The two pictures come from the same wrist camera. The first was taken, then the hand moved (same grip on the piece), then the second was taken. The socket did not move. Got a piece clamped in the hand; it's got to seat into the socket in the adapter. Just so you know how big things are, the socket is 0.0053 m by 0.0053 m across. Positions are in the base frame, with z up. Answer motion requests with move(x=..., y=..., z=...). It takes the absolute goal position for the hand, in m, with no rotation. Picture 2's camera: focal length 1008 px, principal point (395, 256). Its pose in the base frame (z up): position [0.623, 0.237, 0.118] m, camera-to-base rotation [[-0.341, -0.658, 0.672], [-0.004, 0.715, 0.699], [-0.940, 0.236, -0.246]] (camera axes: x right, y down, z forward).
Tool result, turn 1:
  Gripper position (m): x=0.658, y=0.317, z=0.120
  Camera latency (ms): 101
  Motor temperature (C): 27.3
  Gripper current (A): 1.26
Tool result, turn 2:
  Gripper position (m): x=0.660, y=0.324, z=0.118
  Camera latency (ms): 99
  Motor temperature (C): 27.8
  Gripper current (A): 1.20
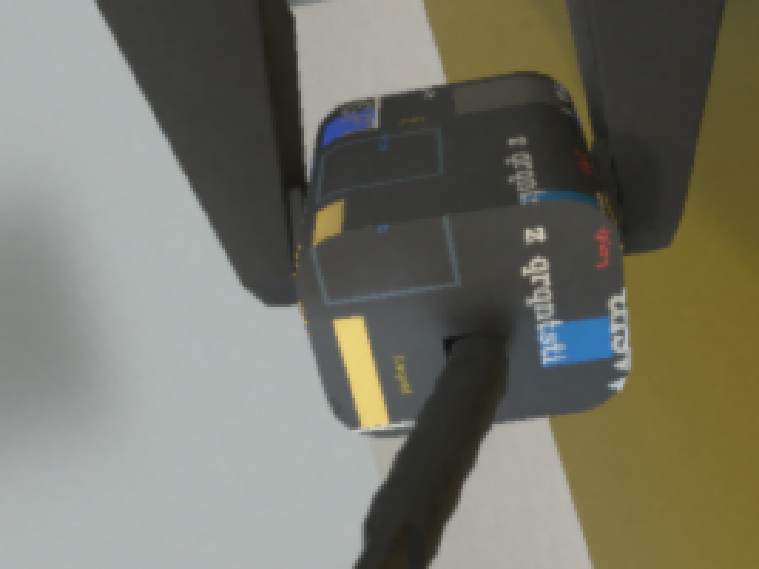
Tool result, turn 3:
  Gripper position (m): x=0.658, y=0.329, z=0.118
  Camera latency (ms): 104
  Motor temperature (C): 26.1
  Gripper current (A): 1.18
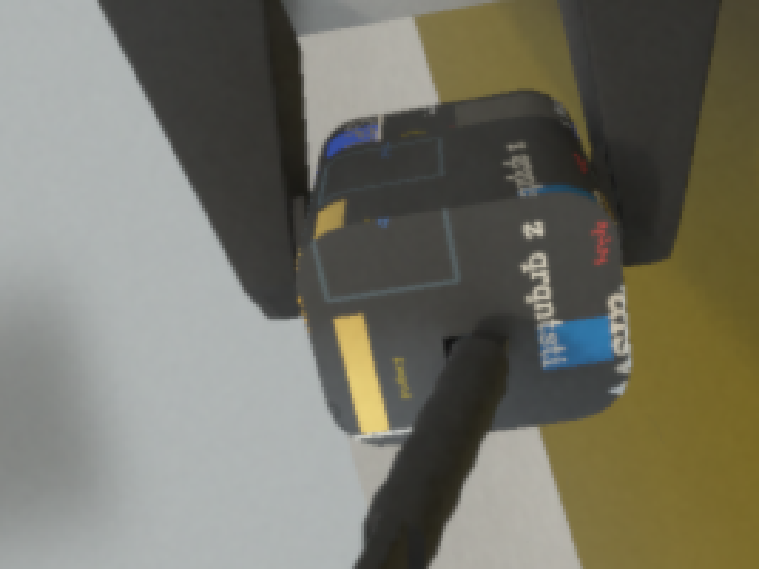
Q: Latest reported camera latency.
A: 104 ms

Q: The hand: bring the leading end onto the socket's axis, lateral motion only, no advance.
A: move(x=0.659, y=0.331, z=0.122)

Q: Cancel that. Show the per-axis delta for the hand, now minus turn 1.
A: x=0.000, y=0.012, z=-0.002
